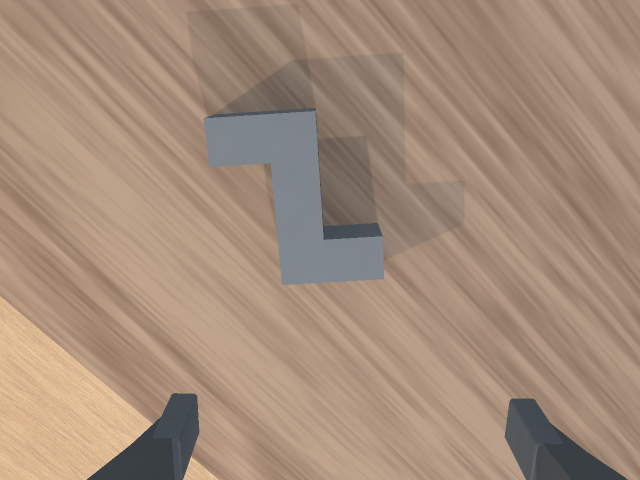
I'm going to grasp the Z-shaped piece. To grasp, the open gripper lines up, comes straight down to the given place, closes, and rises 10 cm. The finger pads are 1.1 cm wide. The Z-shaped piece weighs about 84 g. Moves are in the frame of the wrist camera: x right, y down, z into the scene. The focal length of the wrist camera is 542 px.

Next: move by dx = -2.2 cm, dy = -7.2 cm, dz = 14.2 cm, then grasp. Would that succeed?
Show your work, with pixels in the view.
Open fingertips: (217, 197) and (376, 200)
Their height above the table: 0.6 cm
Way in: clear.
The fingers overlap it by 2.0 cm from their tips.
Width at the pads: 2.4 cm
Once gripped, the pads press on it head-on.
Weight: about 84 g
Center of mass: (298, 196), 0.3 cm horizontally from the middle of where it's gripped
The pads can hold that.
Answer: Yes

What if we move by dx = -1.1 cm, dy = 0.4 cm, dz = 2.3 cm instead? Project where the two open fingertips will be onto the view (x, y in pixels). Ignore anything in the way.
(180, 402) and (448, 406)

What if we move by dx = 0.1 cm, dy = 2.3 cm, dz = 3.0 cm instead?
(222, 454) and (479, 458)

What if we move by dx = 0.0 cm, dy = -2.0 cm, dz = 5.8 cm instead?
(231, 314) and (455, 317)

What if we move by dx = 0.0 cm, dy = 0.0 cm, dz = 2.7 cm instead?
(216, 387) and (478, 391)

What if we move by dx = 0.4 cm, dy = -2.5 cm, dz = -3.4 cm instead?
(181, 348) and (577, 354)

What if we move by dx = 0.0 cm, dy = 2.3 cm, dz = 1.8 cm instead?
(211, 469) and (487, 473)

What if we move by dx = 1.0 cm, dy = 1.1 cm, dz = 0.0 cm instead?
(232, 453) and (540, 458)
